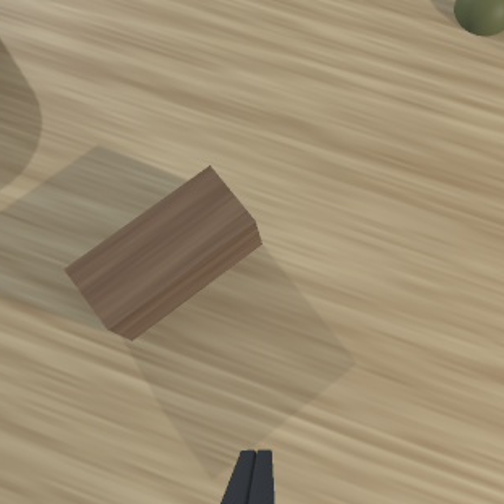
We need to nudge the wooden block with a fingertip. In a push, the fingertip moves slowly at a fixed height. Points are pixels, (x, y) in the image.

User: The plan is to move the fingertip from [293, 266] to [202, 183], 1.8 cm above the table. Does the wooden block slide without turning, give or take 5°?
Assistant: No.
